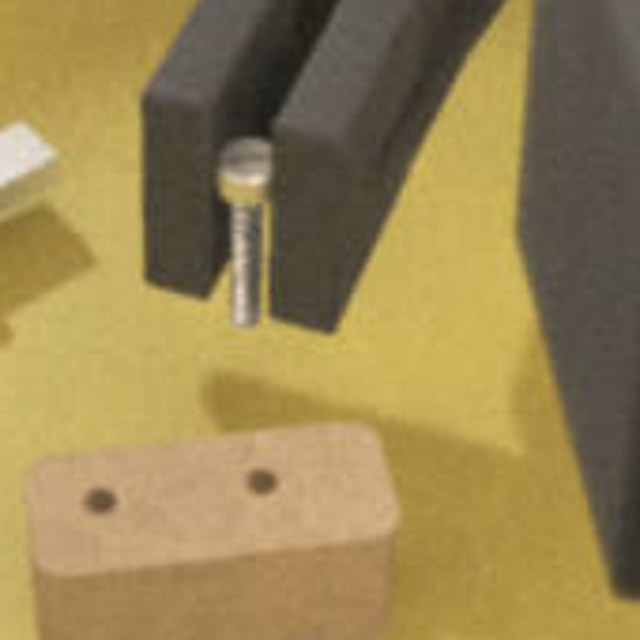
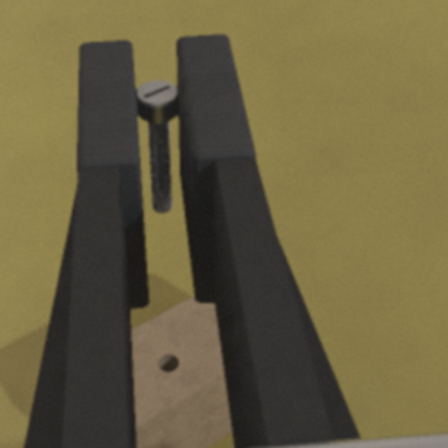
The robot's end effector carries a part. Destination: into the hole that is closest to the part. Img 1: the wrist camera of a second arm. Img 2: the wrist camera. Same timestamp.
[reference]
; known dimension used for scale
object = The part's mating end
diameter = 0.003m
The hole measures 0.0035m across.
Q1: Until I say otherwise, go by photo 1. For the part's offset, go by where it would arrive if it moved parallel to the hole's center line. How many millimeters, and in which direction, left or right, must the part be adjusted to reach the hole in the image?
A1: 2.0 mm, right
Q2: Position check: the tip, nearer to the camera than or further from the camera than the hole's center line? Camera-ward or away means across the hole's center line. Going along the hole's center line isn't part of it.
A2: nearer
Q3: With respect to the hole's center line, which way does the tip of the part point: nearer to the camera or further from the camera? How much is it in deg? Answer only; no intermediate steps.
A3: 0.0 degrees
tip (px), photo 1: (245, 318)
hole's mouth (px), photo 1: (261, 482)
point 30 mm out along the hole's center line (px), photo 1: (267, 277)
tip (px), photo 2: (162, 207)
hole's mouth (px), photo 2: (168, 363)
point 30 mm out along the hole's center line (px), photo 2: (162, 230)
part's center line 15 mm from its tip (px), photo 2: (158, 124)
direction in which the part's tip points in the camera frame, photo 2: [0.02, 0.78, 0.63]
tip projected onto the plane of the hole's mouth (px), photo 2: (168, 336)
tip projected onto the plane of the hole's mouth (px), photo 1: (241, 518)
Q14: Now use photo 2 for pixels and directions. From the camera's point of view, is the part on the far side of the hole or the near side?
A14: The far side
